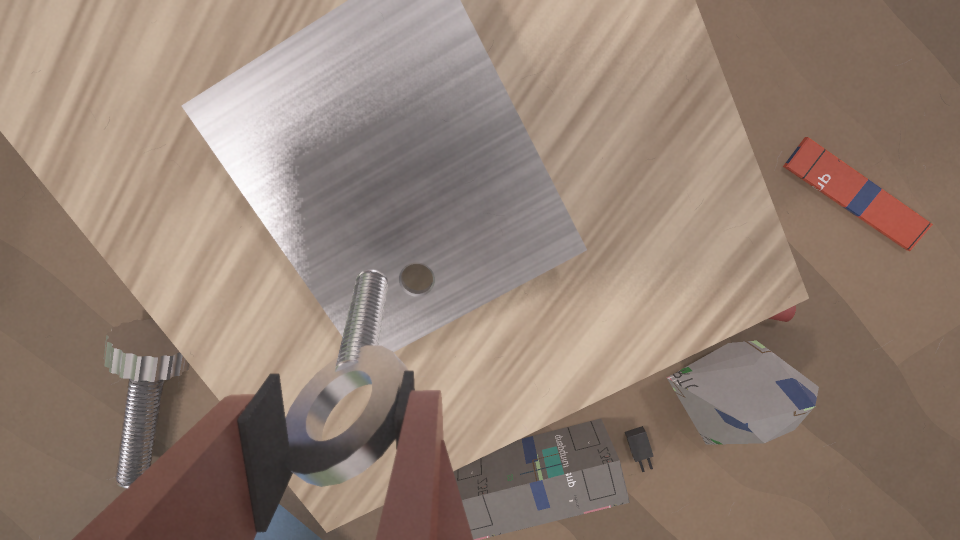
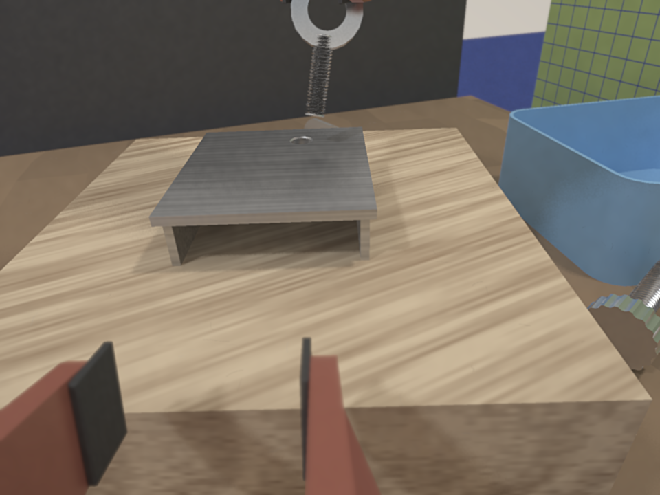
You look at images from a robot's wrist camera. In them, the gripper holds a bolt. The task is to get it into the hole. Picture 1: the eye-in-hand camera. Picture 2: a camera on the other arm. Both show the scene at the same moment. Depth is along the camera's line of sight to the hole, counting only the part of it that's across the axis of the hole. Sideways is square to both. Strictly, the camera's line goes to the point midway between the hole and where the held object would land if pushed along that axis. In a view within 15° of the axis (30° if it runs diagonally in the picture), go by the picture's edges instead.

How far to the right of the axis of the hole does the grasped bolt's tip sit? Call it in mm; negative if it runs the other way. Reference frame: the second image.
6.2

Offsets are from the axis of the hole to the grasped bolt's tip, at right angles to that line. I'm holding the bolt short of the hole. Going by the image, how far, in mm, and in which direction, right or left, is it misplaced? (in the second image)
6.2 mm, right

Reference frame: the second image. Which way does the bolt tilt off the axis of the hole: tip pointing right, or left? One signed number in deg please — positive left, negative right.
10

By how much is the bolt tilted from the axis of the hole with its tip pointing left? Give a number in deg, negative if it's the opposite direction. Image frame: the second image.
10

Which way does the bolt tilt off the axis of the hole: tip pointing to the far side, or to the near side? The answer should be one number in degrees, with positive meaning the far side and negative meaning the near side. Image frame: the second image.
-18

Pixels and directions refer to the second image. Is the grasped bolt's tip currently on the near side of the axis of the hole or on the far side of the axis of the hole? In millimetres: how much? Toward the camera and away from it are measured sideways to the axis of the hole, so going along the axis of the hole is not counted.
Near side, 8.6 mm

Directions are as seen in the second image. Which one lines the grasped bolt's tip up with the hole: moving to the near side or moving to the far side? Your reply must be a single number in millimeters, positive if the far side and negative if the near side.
8.6
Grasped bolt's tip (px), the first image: [372, 281]
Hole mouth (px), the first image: [416, 279]
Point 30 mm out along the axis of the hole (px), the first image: [405, 323]
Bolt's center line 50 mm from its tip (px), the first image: [336, 464]
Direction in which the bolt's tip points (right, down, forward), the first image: [-0.03, -0.61, 0.79]
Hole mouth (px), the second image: [301, 140]
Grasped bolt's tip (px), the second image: [314, 115]
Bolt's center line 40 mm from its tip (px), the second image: [327, 7]
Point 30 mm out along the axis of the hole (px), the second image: [296, 66]
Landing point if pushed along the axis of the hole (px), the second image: [316, 146]
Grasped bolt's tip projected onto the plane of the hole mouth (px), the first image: [380, 266]
